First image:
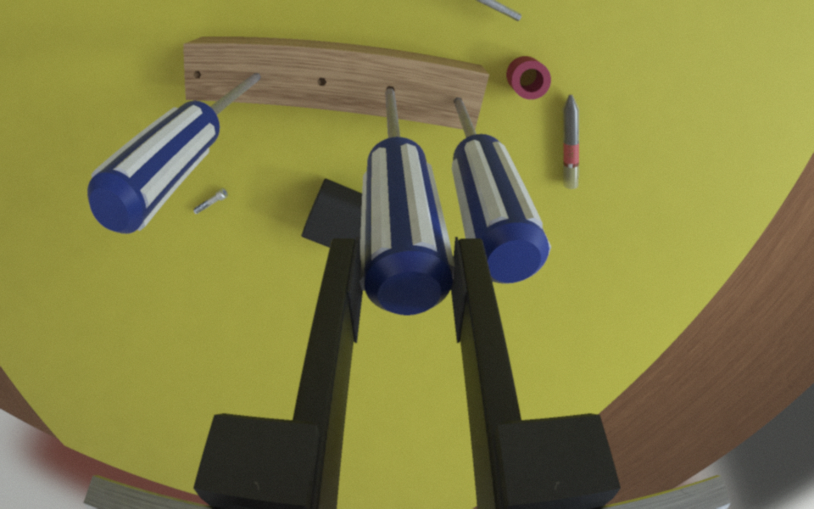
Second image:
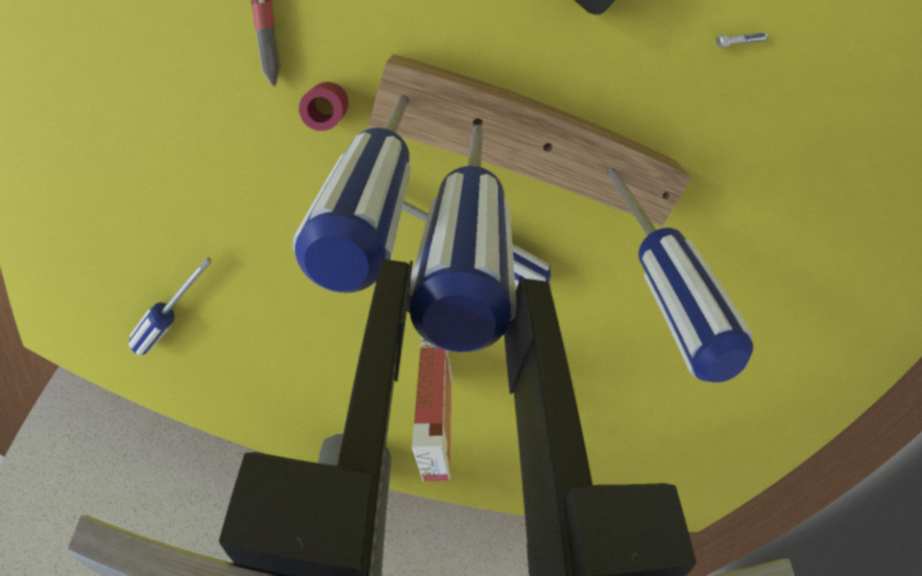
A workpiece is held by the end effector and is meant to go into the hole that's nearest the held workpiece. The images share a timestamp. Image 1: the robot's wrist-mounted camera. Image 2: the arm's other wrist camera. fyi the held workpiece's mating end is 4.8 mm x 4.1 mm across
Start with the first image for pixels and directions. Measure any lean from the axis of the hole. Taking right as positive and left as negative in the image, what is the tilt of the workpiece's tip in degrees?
-4°

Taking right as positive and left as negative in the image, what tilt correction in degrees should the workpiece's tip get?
4°

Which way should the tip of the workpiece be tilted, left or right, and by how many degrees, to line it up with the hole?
Right, 4 degrees

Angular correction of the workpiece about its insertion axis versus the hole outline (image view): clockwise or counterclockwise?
clockwise

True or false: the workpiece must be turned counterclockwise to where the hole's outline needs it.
False

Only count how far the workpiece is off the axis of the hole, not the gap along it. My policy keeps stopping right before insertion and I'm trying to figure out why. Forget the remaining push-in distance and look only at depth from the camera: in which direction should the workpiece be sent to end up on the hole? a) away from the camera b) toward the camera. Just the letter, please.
a

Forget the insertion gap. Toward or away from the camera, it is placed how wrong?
Too much toward the camera

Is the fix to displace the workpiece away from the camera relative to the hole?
Yes

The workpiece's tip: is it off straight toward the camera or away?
Toward, by 2°.

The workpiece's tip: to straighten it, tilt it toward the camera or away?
Away, by 2°.
